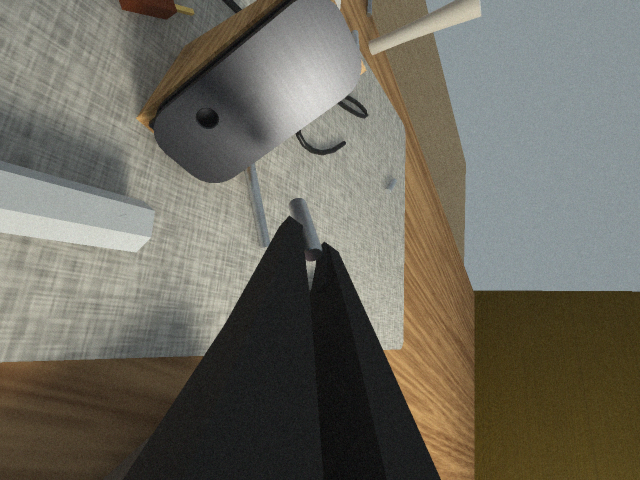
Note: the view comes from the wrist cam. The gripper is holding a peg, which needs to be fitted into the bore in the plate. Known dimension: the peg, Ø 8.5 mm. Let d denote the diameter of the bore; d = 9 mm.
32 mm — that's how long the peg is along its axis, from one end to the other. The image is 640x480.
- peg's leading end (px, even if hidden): (297, 204)
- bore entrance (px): (207, 118)
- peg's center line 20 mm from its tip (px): (306, 234)
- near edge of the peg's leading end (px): (296, 198)
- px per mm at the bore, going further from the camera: 2.2
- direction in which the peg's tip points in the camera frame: [-0.24, -0.70, 0.68]
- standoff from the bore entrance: 36 mm
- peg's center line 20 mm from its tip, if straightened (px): (307, 234)
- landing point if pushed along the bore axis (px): (282, 162)
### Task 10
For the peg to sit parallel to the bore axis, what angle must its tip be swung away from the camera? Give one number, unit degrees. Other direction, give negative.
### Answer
-1
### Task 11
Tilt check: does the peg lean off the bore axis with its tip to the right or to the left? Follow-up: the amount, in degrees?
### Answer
right, 1°
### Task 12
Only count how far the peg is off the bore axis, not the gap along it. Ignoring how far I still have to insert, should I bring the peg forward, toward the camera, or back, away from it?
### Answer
I should bring it forward.
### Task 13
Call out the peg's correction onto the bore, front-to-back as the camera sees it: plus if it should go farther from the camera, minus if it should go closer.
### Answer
-29 mm
